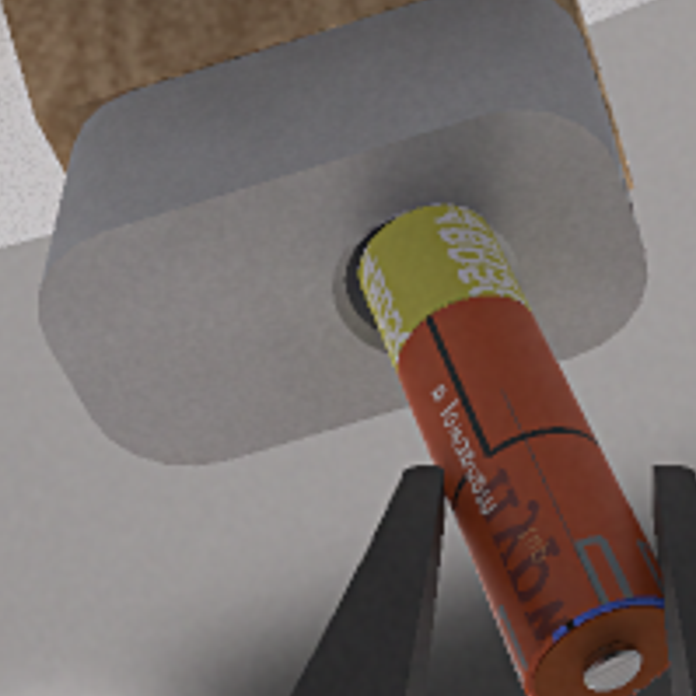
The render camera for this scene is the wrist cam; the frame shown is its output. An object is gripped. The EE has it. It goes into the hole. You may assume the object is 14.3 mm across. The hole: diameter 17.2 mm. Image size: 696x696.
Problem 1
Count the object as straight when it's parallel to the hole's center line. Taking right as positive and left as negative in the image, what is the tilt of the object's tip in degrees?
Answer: -13.8°

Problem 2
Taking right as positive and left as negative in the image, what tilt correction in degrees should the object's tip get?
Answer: 13.8°

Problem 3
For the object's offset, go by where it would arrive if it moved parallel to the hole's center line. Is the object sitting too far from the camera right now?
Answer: No

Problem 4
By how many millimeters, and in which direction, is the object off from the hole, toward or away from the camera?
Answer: 6.2 mm toward the camera

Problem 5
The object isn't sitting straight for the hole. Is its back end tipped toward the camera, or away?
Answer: Away

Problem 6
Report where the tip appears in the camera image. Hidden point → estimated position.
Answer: (425, 256)

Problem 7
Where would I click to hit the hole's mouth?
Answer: (427, 286)

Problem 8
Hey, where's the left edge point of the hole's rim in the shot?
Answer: (345, 293)

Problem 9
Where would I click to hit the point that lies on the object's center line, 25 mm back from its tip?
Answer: (506, 434)

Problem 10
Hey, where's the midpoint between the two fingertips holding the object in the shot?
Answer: (549, 485)

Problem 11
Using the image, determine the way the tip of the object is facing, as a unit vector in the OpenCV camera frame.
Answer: [-0.35, -0.58, 0.73]

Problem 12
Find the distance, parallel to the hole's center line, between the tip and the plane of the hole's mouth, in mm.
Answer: 3.1 mm

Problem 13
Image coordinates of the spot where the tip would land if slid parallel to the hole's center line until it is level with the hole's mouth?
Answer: (424, 238)
